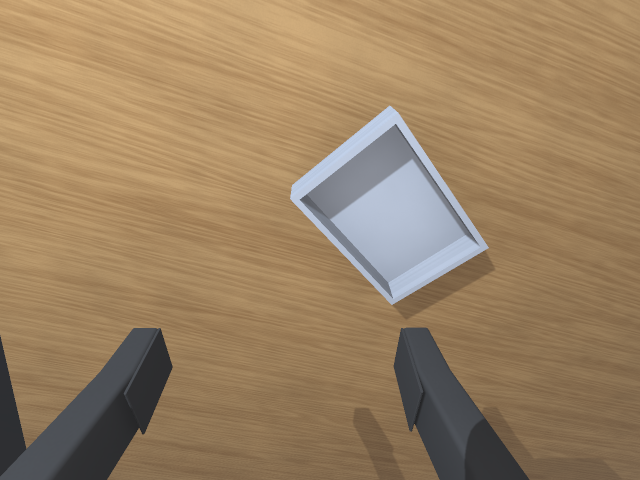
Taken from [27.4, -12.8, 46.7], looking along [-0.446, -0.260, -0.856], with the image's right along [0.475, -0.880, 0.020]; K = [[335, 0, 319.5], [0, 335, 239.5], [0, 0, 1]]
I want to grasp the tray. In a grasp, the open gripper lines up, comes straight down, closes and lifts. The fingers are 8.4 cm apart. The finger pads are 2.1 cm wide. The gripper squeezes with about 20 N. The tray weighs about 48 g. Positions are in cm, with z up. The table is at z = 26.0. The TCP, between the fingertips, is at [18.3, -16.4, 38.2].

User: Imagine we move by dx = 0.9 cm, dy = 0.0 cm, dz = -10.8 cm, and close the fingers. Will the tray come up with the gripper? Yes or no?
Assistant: Yes
